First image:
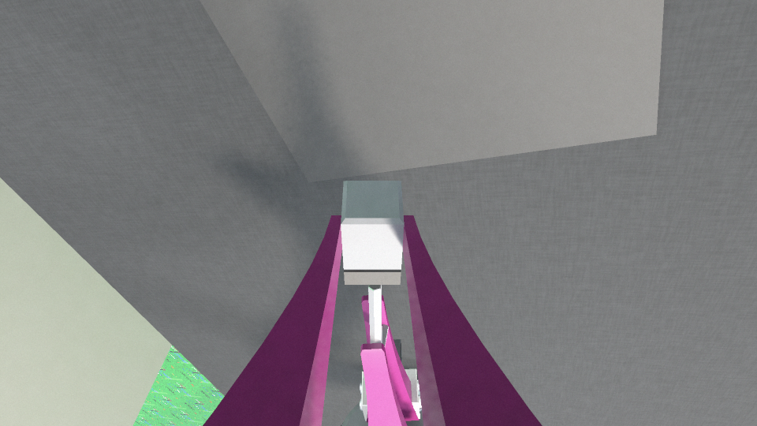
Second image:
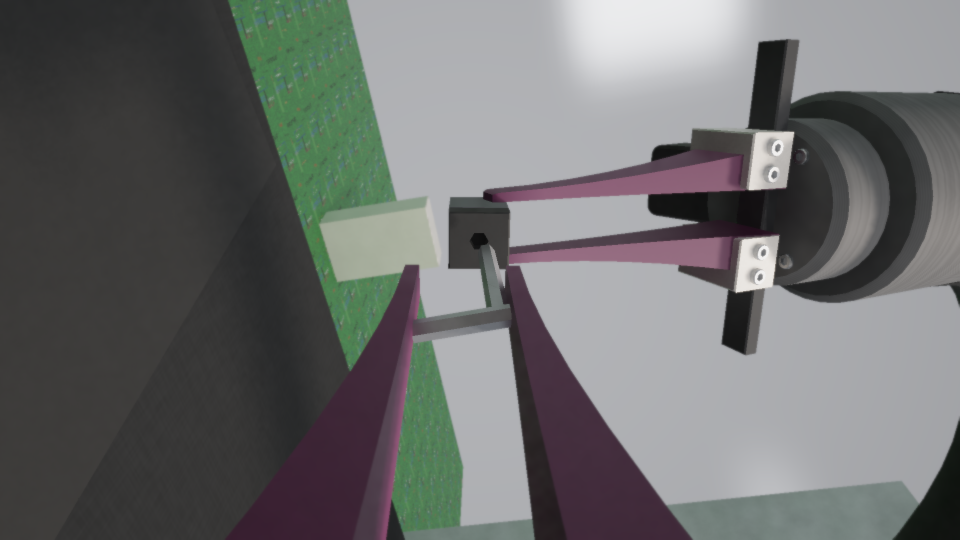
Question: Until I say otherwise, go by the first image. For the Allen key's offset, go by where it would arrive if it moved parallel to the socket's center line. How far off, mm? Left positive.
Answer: -0.7 mm
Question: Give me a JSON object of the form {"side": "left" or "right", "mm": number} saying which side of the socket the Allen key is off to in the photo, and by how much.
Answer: {"side": "right", "mm": 0.7}
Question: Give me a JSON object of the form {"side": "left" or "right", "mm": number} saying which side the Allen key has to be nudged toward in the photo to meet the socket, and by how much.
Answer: {"side": "left", "mm": 0.7}
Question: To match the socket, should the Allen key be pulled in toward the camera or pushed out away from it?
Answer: Pushed out
